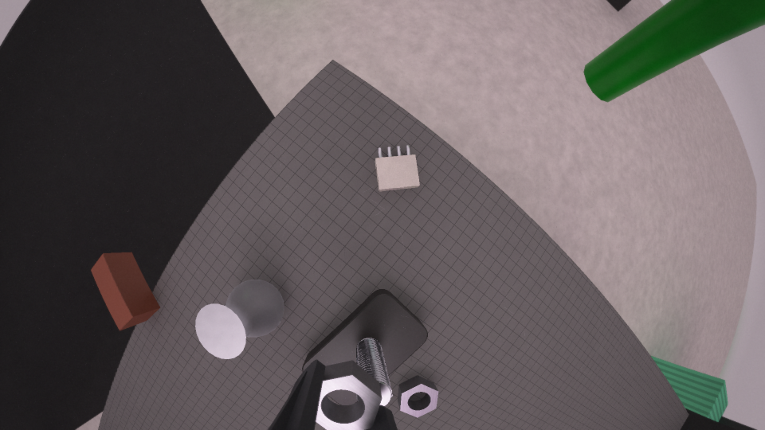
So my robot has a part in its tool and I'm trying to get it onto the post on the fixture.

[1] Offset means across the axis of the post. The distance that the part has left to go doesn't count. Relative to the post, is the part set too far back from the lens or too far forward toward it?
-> Too far forward toward the lens, 7.1 mm.

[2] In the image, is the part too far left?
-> Yes
